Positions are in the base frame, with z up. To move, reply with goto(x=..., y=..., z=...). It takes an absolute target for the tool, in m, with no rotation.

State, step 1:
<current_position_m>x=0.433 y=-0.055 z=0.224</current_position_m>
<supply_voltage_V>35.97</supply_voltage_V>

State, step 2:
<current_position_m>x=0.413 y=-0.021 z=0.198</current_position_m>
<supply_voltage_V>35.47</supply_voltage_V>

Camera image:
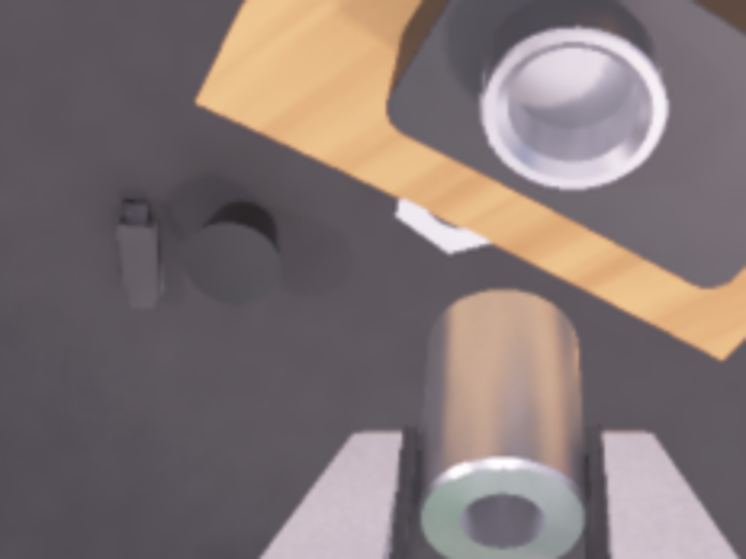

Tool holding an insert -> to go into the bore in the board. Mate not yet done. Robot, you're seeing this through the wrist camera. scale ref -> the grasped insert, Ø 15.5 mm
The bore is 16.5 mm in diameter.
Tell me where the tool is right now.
x=0.413 y=-0.021 z=0.198
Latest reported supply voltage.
35.47 V
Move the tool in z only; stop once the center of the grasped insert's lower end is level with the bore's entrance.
goto(x=0.413, y=-0.021, z=0.162)
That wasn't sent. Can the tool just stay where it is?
goto(x=0.413, y=-0.021, z=0.198)
